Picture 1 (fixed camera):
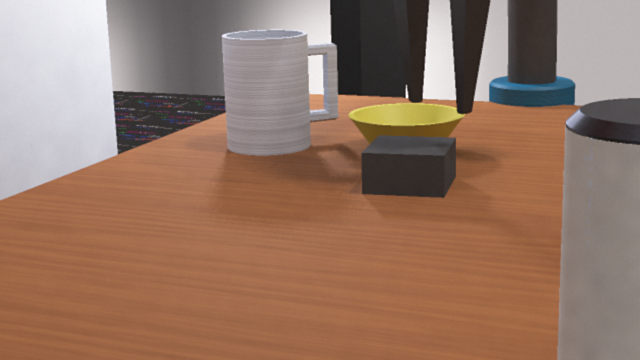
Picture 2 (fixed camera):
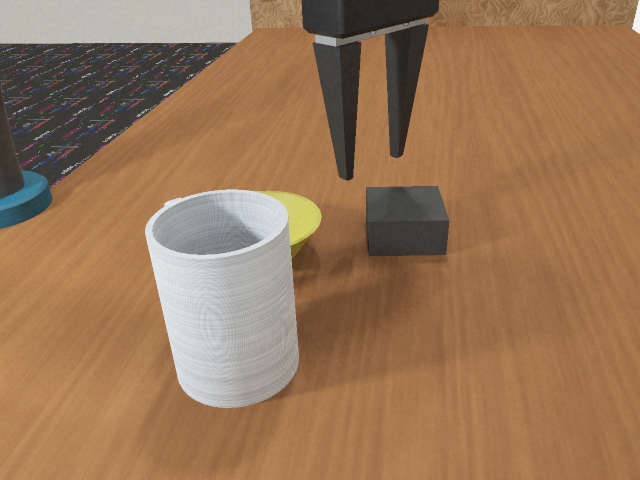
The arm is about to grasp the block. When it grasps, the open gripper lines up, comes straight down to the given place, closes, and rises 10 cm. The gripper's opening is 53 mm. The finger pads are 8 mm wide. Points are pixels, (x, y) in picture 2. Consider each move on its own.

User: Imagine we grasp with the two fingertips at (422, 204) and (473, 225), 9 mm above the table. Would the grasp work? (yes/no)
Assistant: no

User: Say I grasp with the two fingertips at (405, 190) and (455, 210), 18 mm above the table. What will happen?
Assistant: It slips out as the fingers close.
